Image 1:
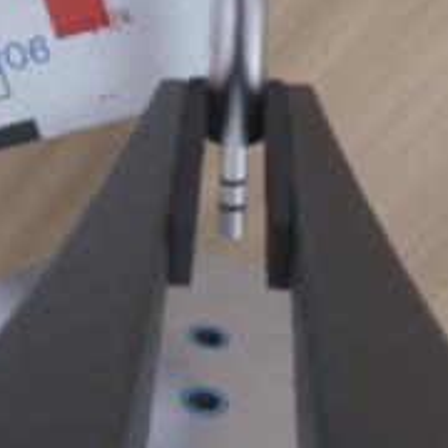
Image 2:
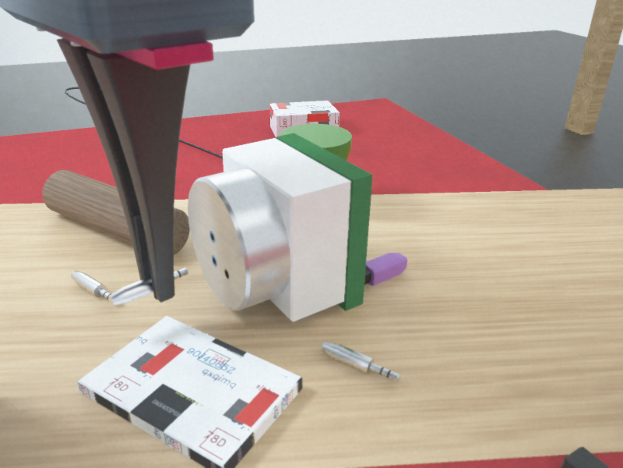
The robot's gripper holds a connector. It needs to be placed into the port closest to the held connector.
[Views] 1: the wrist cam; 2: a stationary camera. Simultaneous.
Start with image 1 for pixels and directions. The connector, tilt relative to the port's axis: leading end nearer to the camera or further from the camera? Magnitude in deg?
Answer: further, 0.8°
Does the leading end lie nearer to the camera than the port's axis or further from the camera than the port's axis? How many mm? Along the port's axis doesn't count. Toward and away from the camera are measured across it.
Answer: further, 1.2 mm
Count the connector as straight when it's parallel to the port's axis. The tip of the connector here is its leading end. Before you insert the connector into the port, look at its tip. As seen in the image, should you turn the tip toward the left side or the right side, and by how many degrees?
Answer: The left side, 6.9 degrees
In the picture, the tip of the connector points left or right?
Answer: right
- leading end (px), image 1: [230, 236]
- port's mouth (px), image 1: [208, 337]
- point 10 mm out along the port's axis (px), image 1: [220, 269]
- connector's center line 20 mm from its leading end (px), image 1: [236, 91]
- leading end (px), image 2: [187, 270]
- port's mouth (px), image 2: [214, 261]
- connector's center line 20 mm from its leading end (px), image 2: [149, 285]
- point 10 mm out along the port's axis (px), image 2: [195, 267]
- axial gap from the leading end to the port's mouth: 14.4 mm
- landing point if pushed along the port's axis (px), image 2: [213, 262]
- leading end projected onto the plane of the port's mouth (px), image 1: [213, 333]
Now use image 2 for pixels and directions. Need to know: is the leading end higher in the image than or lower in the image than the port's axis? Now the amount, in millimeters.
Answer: lower, 0.6 mm
